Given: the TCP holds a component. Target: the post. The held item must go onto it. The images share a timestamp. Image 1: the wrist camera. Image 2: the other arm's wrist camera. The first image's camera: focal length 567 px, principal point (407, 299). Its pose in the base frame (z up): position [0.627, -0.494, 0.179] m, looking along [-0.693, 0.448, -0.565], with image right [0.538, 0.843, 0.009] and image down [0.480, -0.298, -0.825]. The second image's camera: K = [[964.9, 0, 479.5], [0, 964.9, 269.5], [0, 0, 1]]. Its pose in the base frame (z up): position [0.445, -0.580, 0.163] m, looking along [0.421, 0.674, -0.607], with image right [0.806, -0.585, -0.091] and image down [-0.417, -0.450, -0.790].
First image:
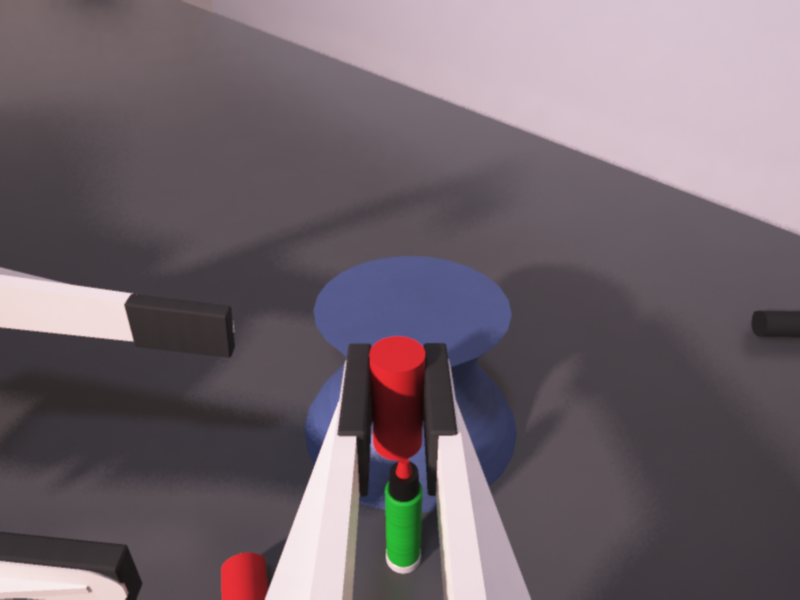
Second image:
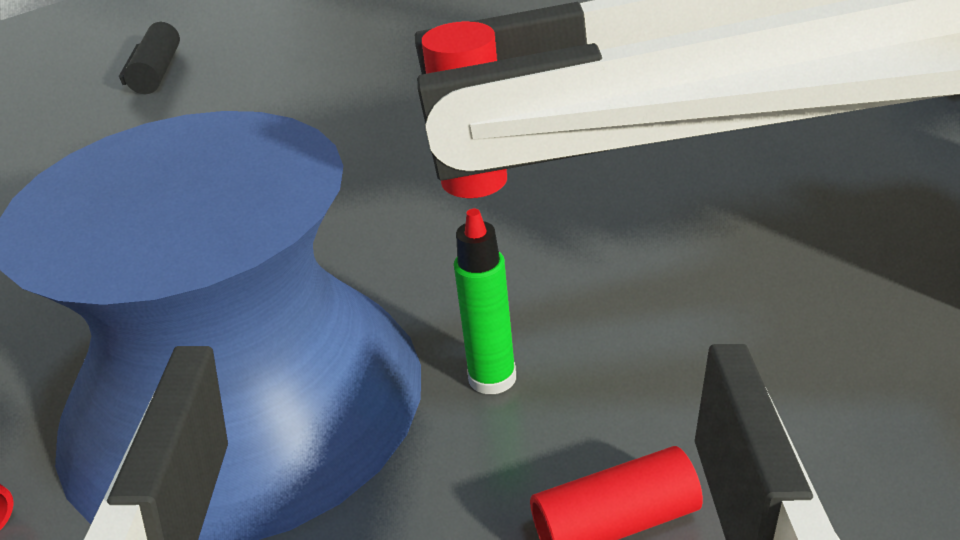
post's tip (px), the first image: (404, 460)
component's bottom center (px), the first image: (397, 441)
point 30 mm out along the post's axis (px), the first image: (404, 382)
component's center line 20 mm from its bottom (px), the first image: (397, 388)
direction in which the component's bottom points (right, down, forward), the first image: [-0.01, 0.83, 0.56]
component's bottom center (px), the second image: (474, 180)
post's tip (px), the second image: (473, 212)
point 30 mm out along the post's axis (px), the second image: (458, 84)
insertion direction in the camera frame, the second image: [0.09, 0.79, 0.61]
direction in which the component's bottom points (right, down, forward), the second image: [0.09, 0.79, 0.61]
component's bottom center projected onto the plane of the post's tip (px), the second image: (478, 216)
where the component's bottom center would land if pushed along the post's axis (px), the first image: (397, 463)
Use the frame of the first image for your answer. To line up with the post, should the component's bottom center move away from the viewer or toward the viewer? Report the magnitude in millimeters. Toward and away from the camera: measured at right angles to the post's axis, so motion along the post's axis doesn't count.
1.0 mm away
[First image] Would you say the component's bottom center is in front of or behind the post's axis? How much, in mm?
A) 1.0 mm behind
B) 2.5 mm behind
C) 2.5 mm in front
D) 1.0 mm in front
D
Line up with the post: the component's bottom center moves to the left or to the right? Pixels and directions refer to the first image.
right
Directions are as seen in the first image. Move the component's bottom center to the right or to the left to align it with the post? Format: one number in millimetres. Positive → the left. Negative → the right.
-1.8
